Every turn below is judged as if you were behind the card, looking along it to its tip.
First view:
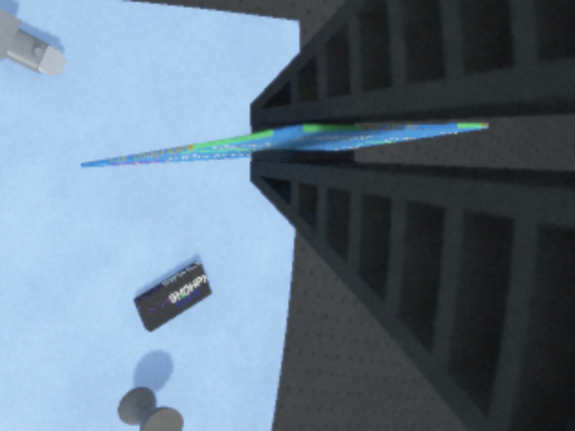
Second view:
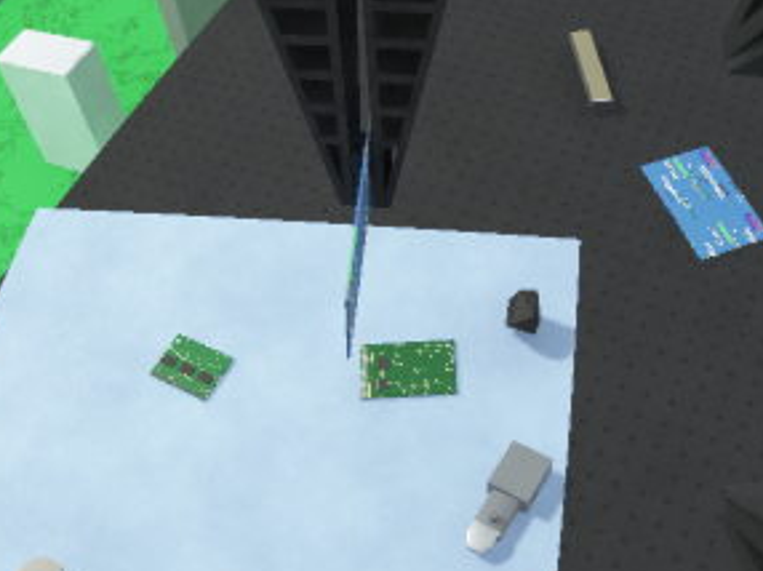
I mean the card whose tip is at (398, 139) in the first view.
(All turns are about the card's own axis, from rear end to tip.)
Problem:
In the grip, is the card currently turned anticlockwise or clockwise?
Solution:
anticlockwise

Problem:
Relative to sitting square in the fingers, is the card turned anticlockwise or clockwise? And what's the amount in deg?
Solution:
7 degrees anticlockwise
